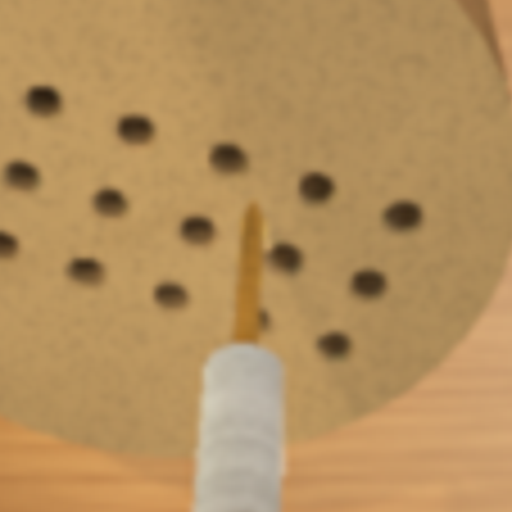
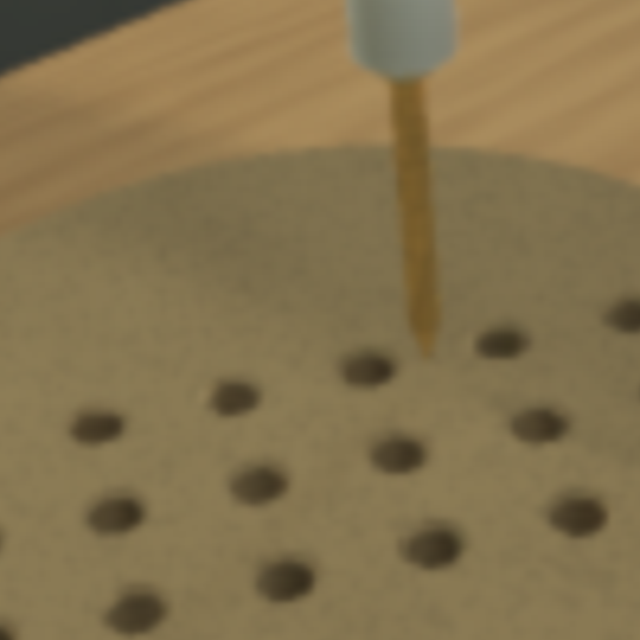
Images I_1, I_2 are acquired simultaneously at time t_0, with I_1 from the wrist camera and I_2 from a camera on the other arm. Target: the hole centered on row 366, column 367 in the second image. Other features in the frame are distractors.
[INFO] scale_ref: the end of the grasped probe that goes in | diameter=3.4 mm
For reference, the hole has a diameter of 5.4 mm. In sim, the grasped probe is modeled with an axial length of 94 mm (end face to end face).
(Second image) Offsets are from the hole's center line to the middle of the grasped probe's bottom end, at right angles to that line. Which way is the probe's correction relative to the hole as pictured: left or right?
Left
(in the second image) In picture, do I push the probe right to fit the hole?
No
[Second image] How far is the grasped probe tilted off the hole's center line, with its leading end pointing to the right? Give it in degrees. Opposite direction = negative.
-0.8
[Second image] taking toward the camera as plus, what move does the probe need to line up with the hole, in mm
-2.6 mm
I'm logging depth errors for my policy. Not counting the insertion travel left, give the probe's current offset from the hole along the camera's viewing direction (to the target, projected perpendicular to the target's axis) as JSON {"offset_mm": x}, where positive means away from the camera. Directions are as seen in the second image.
{"offset_mm": -2.6}
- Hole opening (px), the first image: (226, 162)
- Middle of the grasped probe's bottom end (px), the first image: (254, 200)
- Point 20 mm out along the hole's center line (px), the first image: (217, 246)
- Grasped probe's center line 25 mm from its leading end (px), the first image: (247, 313)
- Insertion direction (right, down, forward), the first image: [0.00, -0.60, 0.80]
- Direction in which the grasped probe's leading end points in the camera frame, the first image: [-0.01, -0.61, 0.79]
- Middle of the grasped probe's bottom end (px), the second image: (427, 359)
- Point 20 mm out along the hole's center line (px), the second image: (349, 204)
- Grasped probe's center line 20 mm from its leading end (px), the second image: (415, 195)
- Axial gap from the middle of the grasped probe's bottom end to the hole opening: 0.21 cm
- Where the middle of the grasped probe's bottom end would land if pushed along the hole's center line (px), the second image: (429, 375)
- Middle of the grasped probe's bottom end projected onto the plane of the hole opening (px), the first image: (254, 191)
